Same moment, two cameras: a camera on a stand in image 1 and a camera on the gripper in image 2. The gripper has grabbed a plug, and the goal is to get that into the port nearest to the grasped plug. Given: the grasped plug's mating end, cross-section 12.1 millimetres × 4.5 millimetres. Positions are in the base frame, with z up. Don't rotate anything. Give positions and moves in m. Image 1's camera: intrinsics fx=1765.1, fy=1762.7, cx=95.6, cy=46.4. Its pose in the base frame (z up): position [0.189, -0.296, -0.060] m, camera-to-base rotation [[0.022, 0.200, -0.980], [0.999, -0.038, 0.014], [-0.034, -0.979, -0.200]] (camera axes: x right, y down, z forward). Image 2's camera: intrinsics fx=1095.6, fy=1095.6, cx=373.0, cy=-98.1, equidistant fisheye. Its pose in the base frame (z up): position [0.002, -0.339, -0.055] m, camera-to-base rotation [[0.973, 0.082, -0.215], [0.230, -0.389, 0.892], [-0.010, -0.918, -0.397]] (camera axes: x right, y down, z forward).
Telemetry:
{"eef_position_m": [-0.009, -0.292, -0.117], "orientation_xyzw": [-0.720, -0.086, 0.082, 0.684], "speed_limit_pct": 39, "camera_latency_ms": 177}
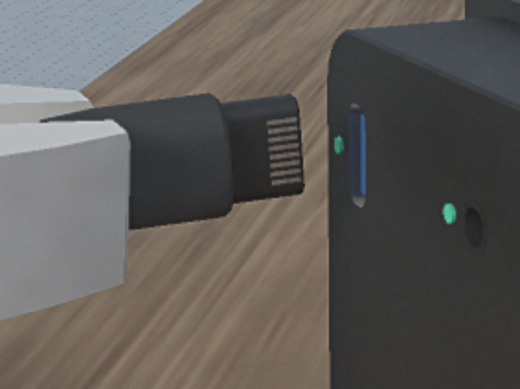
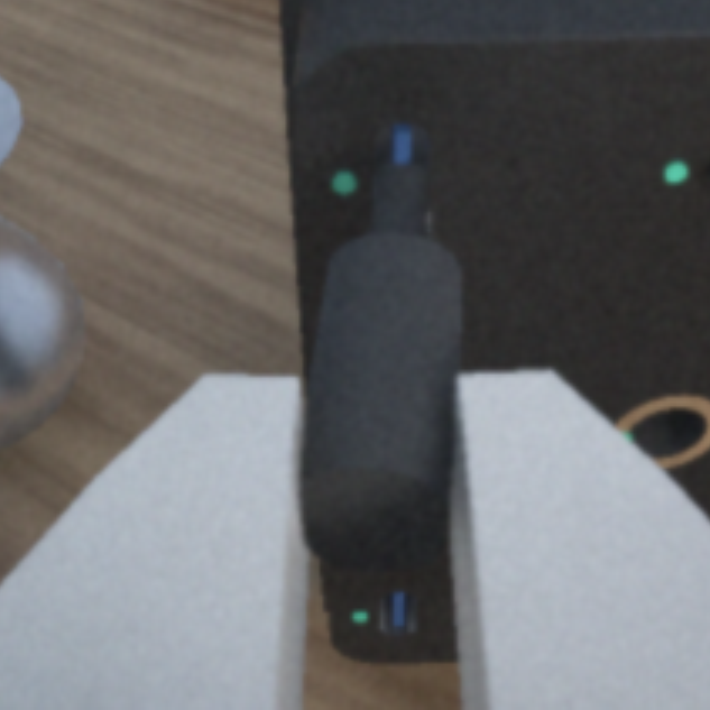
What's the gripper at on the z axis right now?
-0.117 m

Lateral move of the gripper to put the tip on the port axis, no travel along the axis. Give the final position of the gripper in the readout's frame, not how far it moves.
[-0.009, -0.292, -0.119]
